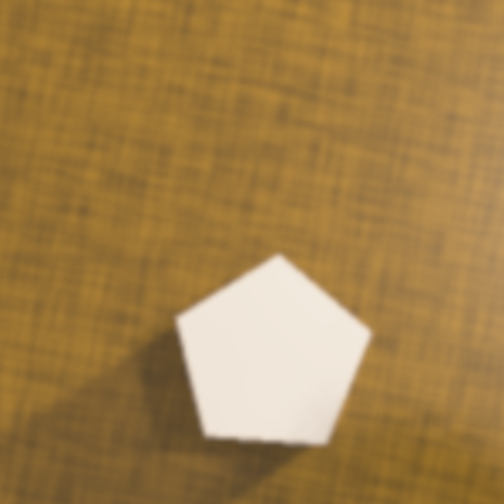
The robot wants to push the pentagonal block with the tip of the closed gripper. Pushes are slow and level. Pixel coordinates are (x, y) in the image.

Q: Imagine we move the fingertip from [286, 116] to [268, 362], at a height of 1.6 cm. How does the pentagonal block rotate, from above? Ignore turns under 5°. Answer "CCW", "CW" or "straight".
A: straight
